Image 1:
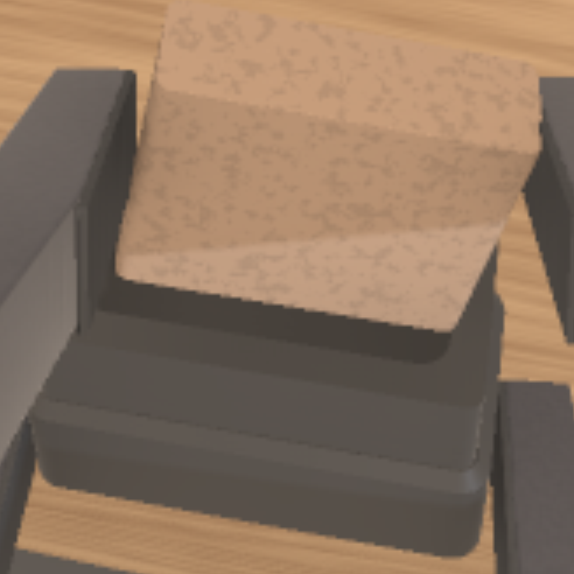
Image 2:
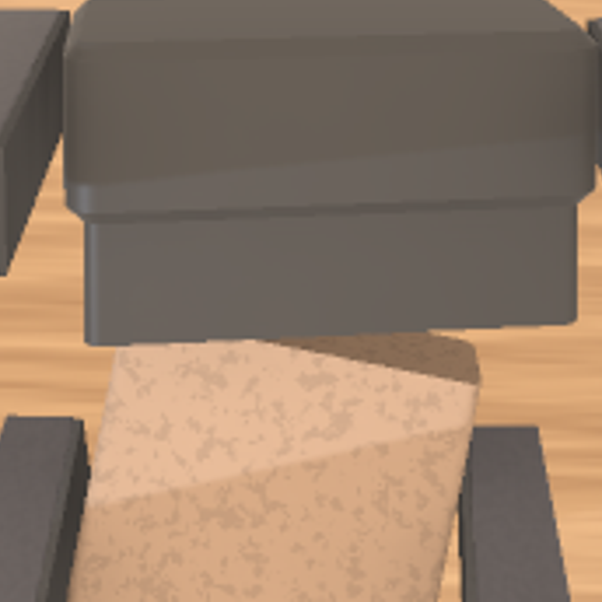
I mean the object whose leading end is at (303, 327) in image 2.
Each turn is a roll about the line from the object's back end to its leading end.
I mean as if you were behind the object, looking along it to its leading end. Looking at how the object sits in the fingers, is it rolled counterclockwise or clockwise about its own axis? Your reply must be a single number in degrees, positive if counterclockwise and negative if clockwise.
-2
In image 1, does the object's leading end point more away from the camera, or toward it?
Away
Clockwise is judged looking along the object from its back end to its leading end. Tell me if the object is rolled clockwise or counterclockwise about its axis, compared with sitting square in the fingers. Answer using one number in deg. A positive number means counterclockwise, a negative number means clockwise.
-2
